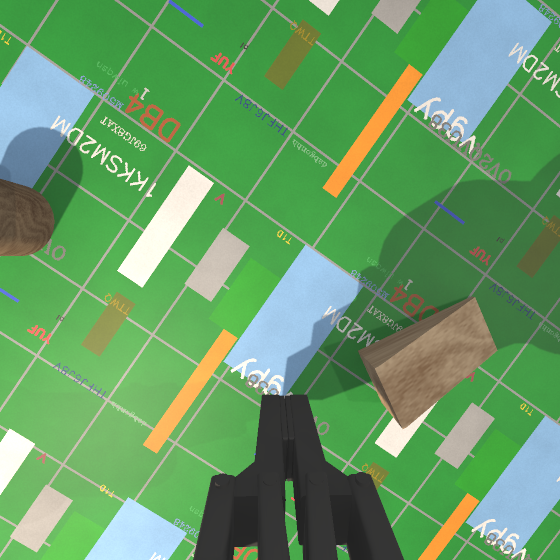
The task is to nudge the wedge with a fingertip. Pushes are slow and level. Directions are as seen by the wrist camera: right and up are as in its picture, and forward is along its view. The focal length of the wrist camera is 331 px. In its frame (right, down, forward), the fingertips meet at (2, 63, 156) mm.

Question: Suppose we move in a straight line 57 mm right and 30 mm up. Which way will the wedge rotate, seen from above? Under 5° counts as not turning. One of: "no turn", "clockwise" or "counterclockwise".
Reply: clockwise

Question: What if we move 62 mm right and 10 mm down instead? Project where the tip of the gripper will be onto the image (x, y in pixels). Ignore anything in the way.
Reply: (416, 435)

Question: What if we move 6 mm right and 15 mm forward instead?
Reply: (296, 402)

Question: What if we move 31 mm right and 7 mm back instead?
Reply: (352, 420)
